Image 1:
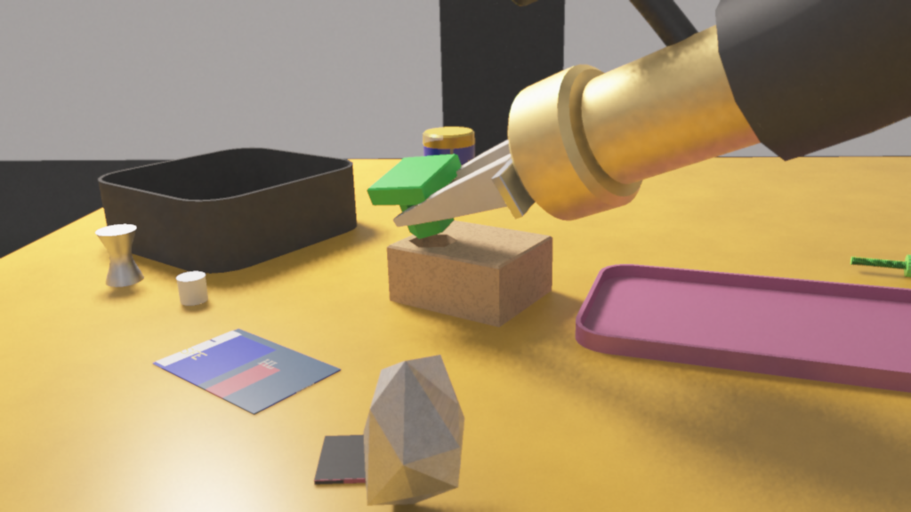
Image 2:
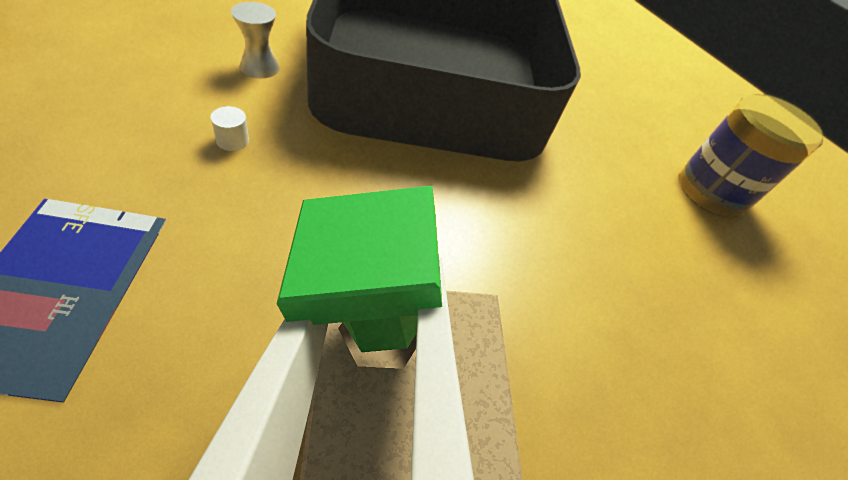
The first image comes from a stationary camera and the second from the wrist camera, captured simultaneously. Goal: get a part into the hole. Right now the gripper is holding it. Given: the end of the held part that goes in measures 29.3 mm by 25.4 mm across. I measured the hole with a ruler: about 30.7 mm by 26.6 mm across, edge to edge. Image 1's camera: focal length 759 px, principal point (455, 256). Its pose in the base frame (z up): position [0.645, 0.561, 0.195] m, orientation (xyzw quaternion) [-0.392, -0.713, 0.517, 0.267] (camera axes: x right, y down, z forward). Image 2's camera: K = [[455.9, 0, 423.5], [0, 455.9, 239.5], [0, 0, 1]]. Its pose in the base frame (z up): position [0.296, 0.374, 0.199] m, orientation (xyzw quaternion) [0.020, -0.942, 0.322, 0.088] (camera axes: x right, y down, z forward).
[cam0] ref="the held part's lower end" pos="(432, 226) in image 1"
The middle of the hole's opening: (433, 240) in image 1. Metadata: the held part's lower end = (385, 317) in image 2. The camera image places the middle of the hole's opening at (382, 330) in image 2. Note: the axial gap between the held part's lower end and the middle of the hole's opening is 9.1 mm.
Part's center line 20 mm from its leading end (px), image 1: (421, 197)
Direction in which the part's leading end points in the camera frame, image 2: [0.11, 0.71, 0.69]
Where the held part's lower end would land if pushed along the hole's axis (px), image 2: (382, 329)
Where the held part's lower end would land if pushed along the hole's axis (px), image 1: (432, 240)

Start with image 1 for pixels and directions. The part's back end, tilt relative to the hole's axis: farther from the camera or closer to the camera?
Closer
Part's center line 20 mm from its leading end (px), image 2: (374, 278)

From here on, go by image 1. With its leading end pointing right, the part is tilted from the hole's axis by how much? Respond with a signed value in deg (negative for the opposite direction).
17

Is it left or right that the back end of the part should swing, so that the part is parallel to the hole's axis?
Right
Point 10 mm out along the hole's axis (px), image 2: (385, 317)
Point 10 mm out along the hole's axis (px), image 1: (432, 225)
